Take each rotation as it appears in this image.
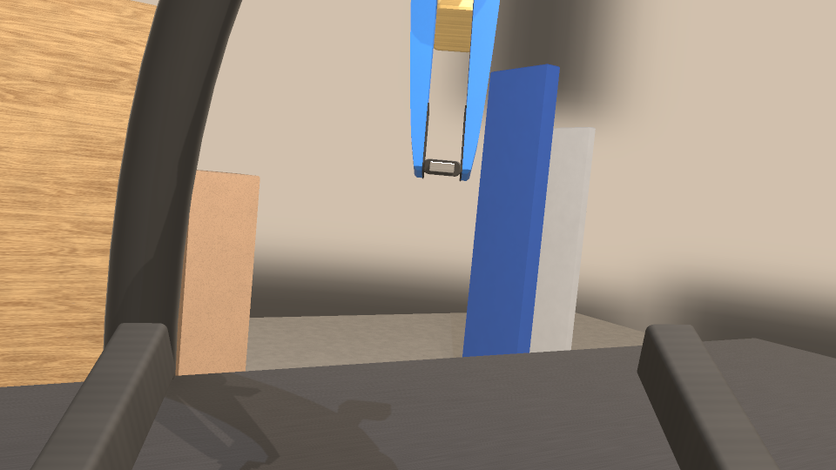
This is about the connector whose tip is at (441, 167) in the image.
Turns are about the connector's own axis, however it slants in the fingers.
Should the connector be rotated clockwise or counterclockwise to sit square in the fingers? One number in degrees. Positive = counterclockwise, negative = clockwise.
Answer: 1
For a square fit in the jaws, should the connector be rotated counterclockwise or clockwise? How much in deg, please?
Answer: Counterclockwise, 1 deg
